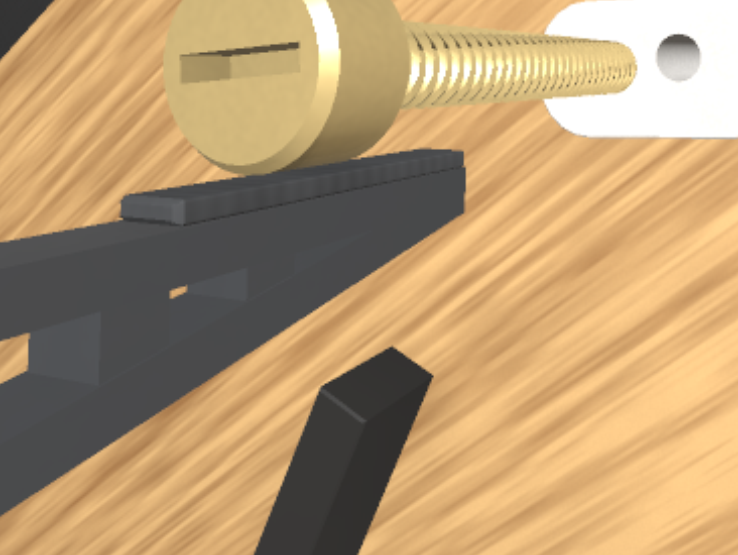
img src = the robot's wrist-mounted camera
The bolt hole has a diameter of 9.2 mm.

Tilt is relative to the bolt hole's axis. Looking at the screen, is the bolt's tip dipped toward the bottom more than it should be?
Yes
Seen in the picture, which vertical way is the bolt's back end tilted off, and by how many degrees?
Up, 2°
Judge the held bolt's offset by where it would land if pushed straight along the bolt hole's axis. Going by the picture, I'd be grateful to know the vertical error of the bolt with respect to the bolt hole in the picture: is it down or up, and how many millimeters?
Down, 1 mm
